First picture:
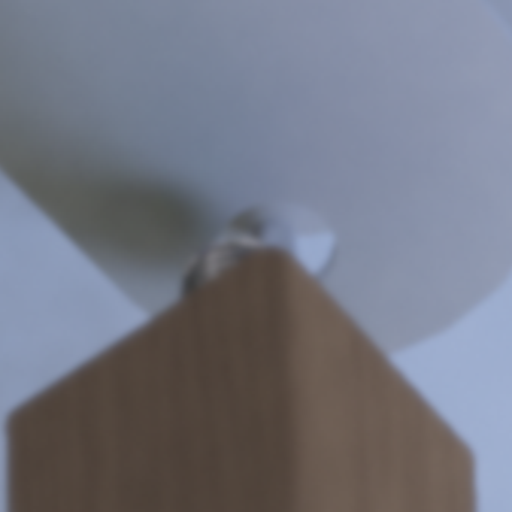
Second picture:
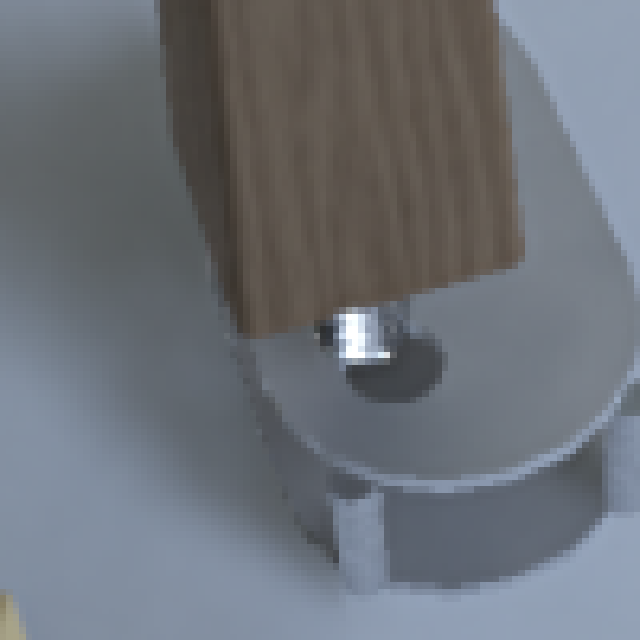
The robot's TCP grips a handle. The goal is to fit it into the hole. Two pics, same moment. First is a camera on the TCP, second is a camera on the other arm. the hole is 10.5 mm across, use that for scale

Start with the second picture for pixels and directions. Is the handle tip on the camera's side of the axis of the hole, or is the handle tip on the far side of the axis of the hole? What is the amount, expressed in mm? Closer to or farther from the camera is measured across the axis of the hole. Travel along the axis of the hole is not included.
Far side, 1.7 mm

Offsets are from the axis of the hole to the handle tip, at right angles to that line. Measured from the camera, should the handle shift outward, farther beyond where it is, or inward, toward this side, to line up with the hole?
Inward

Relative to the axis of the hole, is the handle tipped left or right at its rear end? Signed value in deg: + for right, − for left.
0

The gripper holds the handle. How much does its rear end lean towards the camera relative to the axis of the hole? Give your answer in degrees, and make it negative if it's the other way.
0
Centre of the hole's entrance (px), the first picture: (276, 252)
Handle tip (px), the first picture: (237, 282)
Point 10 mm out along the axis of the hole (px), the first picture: (280, 319)
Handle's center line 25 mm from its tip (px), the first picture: (243, 468)
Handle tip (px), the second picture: (360, 325)
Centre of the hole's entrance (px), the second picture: (394, 362)
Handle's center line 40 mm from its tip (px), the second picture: (330, 62)
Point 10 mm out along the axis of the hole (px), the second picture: (389, 305)
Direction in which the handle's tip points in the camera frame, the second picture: [-0.03, 0.60, 0.80]
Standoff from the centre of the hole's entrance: 4.8 mm
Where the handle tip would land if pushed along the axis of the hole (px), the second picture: (362, 352)
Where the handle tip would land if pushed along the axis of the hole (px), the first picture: (236, 250)
